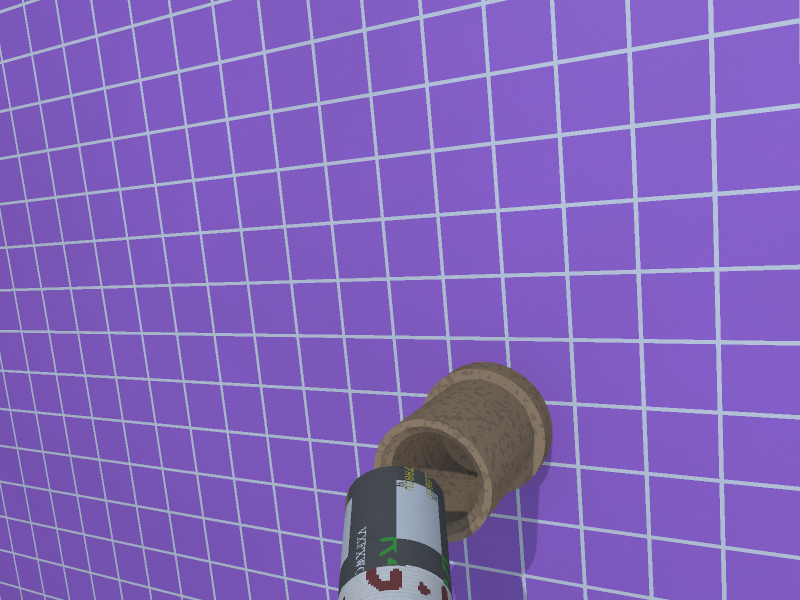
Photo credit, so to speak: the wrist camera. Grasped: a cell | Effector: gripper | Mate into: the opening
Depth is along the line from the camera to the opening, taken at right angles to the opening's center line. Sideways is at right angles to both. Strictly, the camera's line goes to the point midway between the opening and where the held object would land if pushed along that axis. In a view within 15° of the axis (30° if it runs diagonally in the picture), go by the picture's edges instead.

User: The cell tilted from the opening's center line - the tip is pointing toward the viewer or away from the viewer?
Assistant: away

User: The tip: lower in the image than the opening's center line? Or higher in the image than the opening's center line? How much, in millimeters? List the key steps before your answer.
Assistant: Tip at (395, 500), opening at (430, 481)
Gap along the axis ≈ 11.4 mm
Pushed straight in, it lands at (427, 469)
Its miss has a component of 10.1 px toward the top of the picture
Scale that way ≈ 6.4 px/mm
Offset = 10.1 / 6.4 = 1.6 mm
Final answer: 1.6 mm higher

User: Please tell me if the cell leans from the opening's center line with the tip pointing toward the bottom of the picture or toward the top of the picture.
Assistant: up
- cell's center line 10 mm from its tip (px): (395, 556)
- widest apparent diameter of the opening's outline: 99 px
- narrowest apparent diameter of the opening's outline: 80 px
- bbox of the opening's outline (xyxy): [387, 435, 475, 527]
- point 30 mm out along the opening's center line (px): (328, 580)
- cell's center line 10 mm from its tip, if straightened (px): (360, 532)
